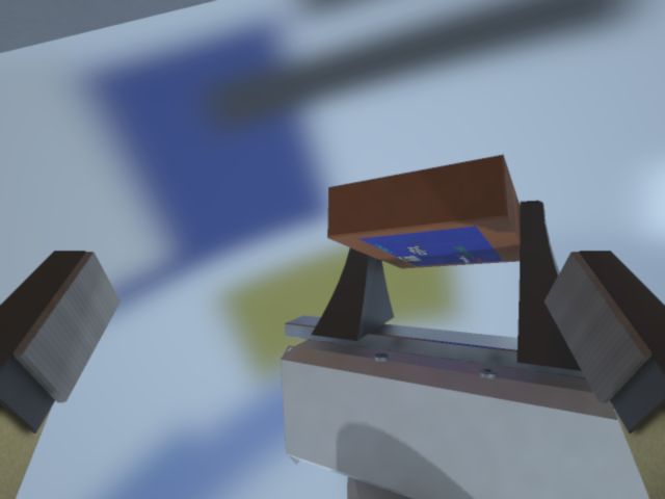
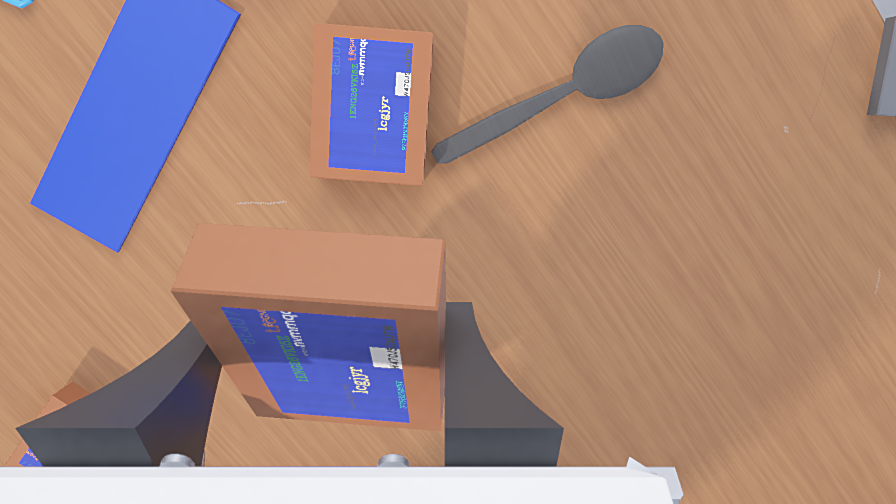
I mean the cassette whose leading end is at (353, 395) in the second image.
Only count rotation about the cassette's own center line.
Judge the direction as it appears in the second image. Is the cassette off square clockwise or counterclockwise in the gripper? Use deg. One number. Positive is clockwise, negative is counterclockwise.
4.8
